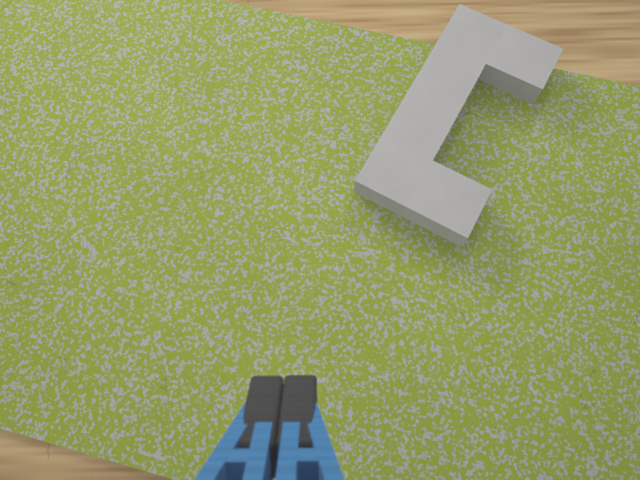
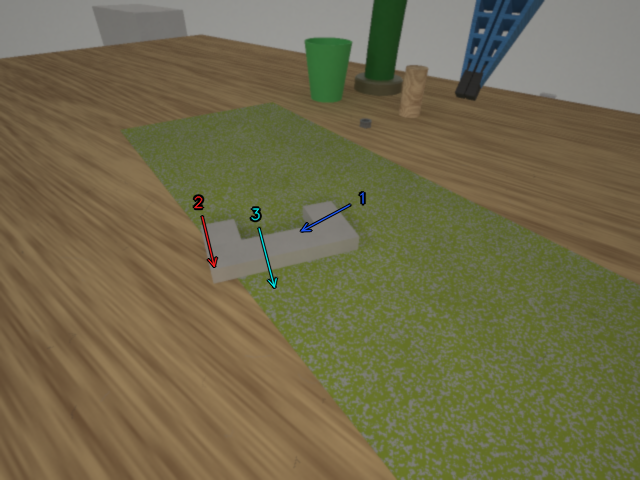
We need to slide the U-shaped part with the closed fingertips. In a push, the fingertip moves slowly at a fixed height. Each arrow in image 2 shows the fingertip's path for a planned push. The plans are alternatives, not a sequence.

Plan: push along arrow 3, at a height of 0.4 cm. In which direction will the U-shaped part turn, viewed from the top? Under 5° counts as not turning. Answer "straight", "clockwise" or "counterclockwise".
counterclockwise

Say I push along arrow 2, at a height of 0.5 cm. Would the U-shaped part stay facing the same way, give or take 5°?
No
